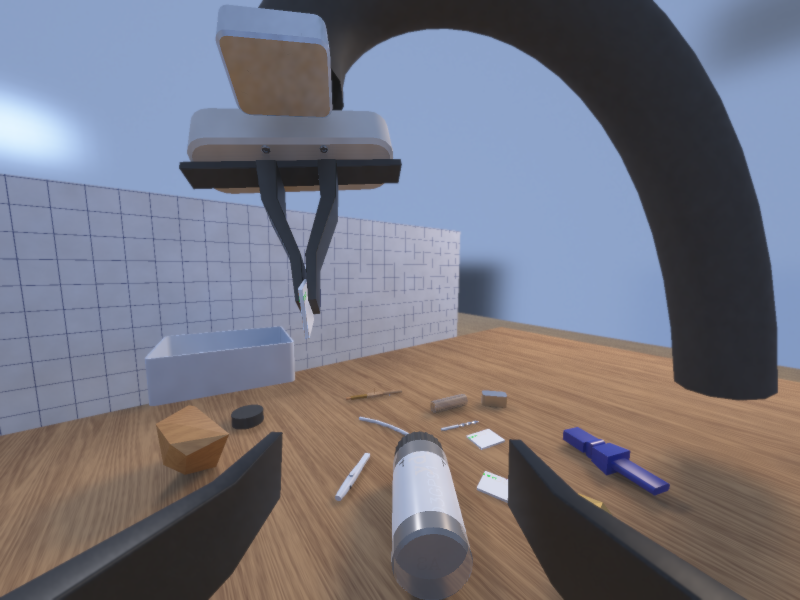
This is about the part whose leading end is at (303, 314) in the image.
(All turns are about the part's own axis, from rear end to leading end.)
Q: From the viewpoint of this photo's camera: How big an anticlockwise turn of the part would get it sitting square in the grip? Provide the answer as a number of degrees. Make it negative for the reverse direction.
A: 0
